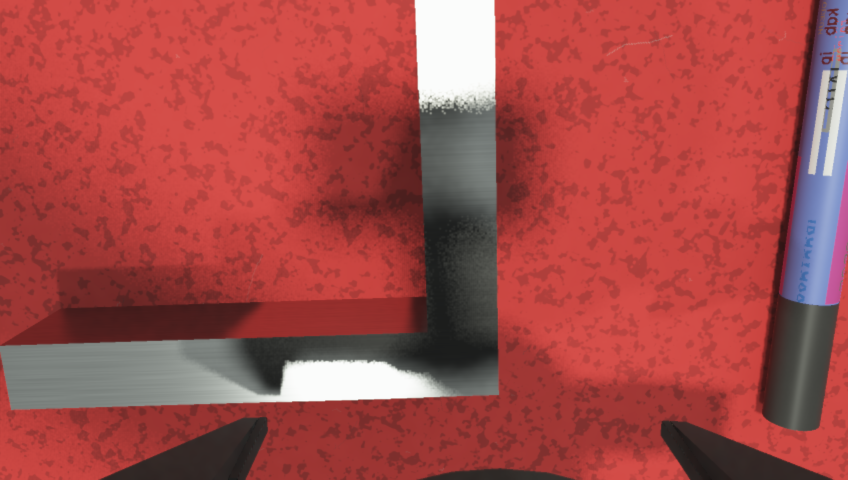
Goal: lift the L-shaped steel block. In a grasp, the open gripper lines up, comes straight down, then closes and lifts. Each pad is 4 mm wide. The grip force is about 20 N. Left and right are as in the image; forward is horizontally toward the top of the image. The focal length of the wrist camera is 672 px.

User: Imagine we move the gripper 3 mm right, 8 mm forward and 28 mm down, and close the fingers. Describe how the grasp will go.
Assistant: A finger hits the L-shaped steel block on the way in.
